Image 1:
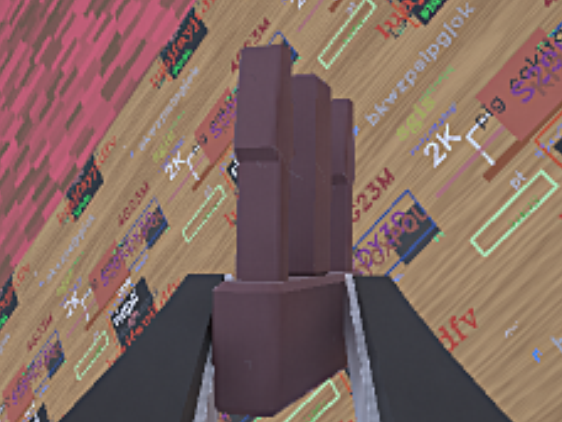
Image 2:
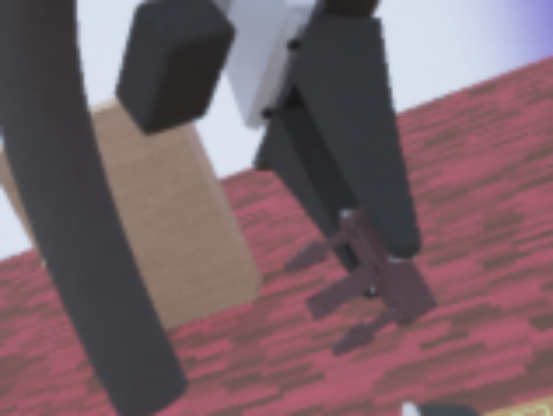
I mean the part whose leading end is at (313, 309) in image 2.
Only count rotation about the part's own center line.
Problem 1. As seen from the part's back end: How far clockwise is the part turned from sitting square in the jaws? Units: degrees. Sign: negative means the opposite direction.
-20.6
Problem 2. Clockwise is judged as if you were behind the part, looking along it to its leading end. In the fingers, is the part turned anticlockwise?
Yes
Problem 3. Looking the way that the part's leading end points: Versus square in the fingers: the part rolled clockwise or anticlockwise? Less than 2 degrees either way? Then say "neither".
Anticlockwise
